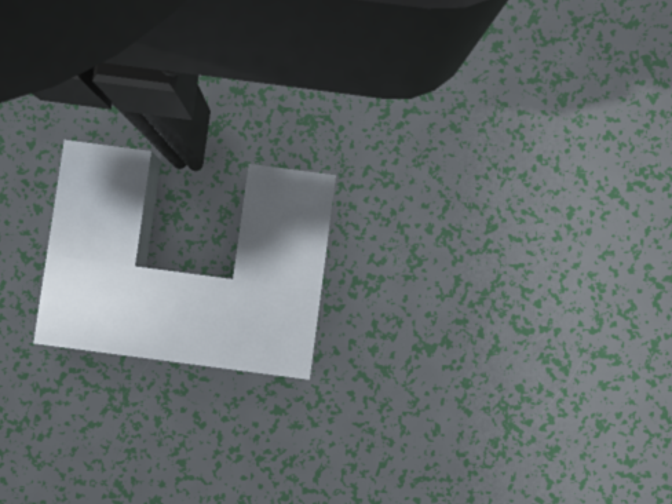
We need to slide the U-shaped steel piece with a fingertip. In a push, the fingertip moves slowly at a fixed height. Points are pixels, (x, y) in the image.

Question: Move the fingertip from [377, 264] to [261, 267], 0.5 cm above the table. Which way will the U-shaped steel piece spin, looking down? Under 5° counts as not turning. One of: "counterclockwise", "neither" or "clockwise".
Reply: neither
